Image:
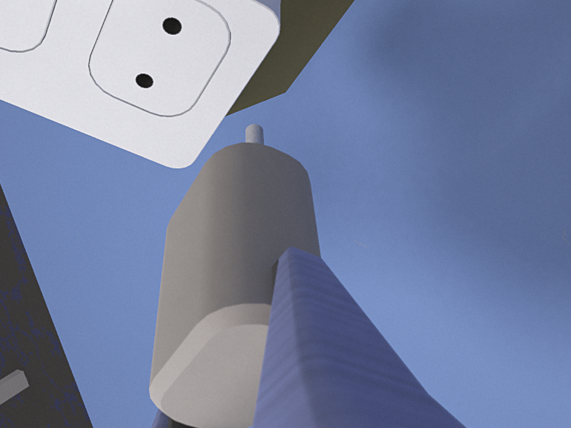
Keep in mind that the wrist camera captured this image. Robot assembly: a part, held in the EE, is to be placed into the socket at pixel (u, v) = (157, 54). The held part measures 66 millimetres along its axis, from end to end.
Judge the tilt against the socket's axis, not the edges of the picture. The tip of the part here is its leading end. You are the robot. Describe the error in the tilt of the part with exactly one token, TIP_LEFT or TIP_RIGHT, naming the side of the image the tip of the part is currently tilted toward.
TIP_LEFT
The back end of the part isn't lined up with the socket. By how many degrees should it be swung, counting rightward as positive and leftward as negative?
-2°
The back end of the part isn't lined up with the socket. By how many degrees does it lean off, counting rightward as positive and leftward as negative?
+2°
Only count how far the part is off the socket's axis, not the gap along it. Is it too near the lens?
No
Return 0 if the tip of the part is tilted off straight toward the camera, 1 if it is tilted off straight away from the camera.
1
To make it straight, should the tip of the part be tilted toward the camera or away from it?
The tip should be tilted 8° toward the camera.
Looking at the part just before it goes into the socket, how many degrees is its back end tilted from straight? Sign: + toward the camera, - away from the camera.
+8°
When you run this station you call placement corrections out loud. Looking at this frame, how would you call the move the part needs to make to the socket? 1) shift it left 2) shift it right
1
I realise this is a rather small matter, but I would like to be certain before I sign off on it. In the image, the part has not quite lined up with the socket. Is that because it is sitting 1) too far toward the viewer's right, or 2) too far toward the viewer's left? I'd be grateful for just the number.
1
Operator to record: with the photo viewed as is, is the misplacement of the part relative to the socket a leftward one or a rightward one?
Rightward
